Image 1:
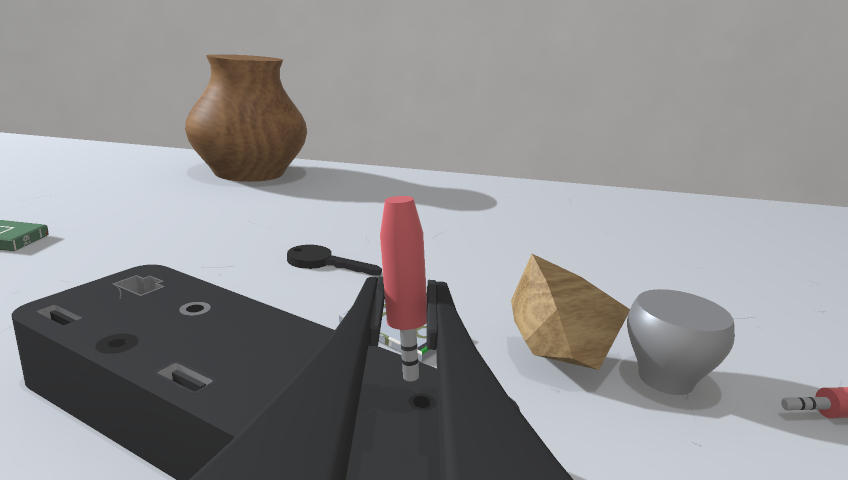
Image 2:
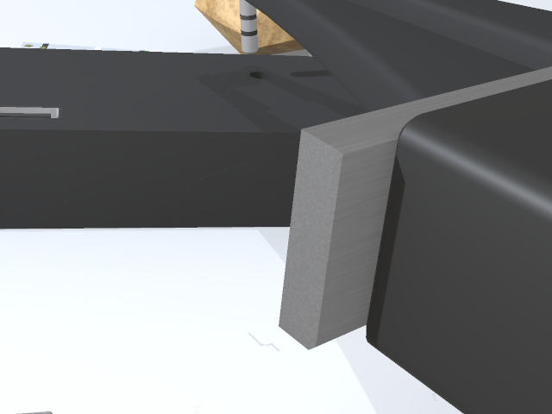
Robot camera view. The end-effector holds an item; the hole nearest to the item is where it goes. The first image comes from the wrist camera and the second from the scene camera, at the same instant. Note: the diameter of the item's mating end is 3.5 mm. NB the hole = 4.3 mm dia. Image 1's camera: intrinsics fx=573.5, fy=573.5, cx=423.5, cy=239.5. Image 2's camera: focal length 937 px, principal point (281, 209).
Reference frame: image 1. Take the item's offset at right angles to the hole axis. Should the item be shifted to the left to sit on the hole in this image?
No
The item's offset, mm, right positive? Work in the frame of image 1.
-2.8 mm
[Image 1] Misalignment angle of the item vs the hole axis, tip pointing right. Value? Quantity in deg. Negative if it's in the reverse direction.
+7.2
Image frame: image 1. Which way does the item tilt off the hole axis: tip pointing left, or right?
Right
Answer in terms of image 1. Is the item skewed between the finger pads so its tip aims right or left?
Right
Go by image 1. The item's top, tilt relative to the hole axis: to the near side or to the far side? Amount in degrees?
Far side, 2.1°
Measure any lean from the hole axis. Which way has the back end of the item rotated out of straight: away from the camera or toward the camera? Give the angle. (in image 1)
Away from the camera, 2.1°
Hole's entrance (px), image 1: (422, 402)
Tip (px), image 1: (411, 378)
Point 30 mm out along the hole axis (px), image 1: (432, 278)
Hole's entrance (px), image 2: (258, 75)
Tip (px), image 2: (250, 52)
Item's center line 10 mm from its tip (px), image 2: (247, 7)
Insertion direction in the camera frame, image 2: [-0.09, 0.88, 0.47]
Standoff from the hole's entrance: 5.7 mm
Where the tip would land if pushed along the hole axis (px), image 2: (248, 76)
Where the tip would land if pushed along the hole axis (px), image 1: (409, 400)
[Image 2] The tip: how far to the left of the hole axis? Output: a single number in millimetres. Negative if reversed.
+2.3
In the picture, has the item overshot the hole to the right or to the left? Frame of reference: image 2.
It has overshot to the left.
